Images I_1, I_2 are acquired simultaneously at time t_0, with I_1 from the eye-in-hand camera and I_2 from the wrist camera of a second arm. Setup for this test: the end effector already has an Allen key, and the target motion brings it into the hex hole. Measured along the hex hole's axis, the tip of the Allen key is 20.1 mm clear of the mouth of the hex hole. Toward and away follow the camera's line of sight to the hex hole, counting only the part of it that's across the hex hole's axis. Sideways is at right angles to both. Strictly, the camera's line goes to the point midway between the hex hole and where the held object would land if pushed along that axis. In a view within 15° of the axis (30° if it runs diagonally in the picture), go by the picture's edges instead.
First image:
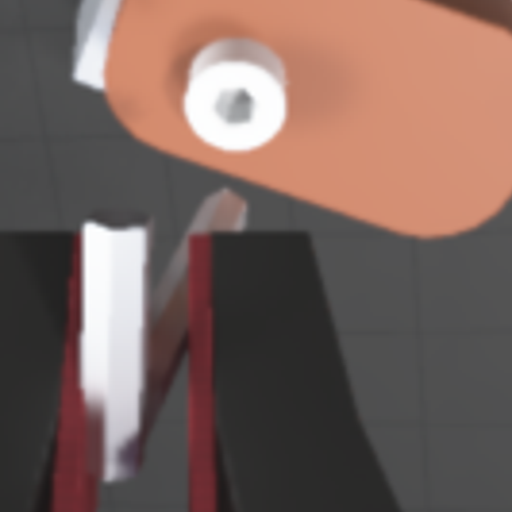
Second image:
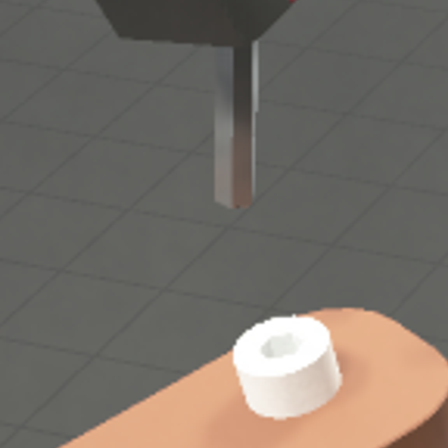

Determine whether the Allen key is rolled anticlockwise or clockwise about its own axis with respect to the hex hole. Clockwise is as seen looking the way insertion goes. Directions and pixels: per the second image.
anticlockwise
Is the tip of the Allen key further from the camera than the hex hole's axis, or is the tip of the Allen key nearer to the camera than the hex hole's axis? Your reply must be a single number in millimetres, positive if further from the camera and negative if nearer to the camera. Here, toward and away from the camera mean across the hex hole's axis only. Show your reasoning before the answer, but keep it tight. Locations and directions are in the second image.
The second image: tip at (234, 199), hex hole at (280, 343)
The first image: tip at (226, 209), hex hole at (235, 108)
Let g be the gap along the axis, d the offset away from the second image's camera, and s the offset to the right in the second image
s ≈ -0.1 mm
In the second image it looks 16.7 mm out along the axis: 0.82 g + 0.57 d = 16.7
In the first image it looks -0.1 mm across the axis (right is positive): -0.64 d - 0.77 s = -0.1
Solving: g = 20.2 mm, d = 0.3 mm
Answer: 0.3
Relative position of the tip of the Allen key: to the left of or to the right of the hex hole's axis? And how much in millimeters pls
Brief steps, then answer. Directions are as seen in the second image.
Tip at (234, 199), hex hole at (280, 343)
Gap along the axis ≈ 20.1 mm
Pushed straight in, it lands at (278, 342)
Its miss has a component of 1.2 px to the left
Scale that way ≈ 8.95 px/mm
Offset = 1.2 / 8.95 = 0.1 mm
Answer: 0.1 mm left
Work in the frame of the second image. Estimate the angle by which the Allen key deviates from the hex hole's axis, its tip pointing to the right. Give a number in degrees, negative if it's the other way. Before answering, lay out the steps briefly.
Tip at (234, 199)
10 mm back along its center line: (235, 123)
If it were straight, that would be at (211, 123)
The difference has a component of 23.1 px to the right
At about 9.47 px/mm, that's 23.1 / 9.47 = 2.4 mm
Its rear end leans asin(2.4 / 10) = 14° that way, so its tip points to the left
Answer: -14
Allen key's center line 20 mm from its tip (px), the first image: (186, 288)
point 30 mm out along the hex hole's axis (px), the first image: (222, 265)
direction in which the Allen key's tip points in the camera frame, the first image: [0.20, -0.27, 0.94]
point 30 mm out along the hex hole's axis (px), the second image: (213, 124)
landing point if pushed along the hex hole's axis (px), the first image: (234, 110)
